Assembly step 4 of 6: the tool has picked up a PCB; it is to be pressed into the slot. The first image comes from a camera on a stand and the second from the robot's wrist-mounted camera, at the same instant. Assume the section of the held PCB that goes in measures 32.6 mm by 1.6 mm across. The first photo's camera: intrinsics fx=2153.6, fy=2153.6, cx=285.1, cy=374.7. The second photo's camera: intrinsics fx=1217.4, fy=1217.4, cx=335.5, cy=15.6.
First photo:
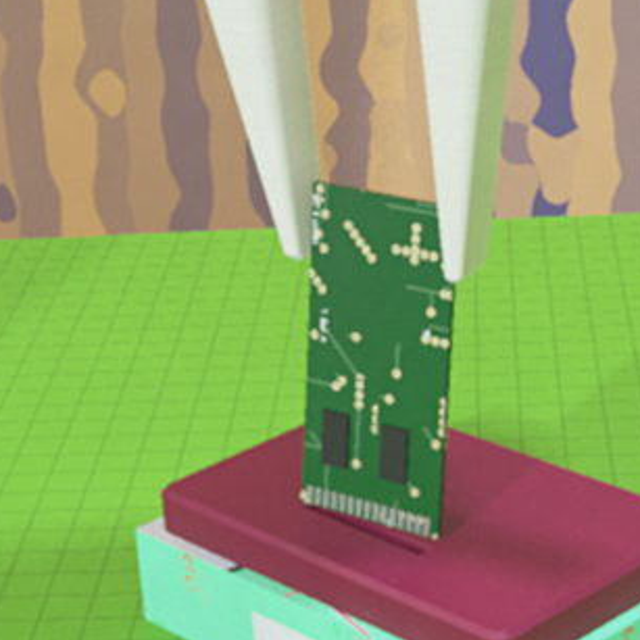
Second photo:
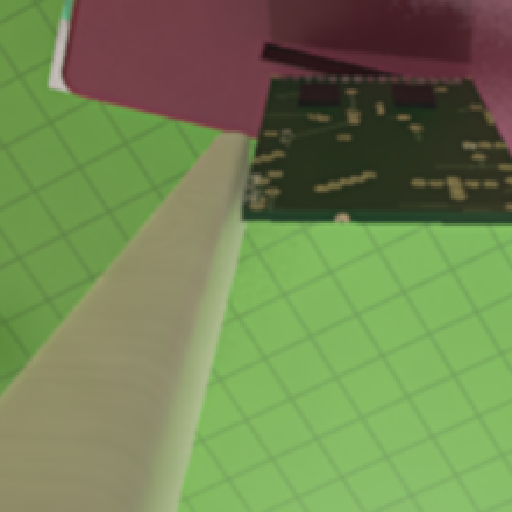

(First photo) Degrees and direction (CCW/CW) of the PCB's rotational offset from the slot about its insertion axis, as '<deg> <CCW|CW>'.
13 CCW
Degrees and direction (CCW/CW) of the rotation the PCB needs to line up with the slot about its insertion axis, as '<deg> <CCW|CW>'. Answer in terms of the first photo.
13 CW
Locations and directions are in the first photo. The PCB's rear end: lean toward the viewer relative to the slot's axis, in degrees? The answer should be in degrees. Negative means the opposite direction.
-5
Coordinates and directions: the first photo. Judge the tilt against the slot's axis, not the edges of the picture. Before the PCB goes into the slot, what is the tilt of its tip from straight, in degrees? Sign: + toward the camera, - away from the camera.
+5°
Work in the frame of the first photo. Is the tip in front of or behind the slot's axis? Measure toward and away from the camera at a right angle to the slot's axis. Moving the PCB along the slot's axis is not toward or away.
In front
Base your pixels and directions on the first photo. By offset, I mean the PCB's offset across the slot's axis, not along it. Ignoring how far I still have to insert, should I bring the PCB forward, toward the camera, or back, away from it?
I should bring it back.
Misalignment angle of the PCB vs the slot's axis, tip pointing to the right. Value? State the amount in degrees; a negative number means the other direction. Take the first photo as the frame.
-6
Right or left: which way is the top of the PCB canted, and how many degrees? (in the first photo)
Right, 6 degrees
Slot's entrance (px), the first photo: (365, 526)
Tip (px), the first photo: (370, 519)
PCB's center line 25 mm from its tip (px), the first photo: (375, 403)
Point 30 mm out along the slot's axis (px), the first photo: (357, 392)
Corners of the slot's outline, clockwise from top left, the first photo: (303, 505), (313, 500), (430, 548), (420, 554)
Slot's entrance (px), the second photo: (363, 75)
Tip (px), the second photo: (371, 81)
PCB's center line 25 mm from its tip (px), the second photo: (377, 119)
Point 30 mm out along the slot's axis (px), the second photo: (359, 145)
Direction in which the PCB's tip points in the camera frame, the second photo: [0.00, -0.17, 0.99]
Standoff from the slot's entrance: 2 mm
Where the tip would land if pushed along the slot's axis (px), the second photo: (371, 76)
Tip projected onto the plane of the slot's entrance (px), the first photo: (370, 528)
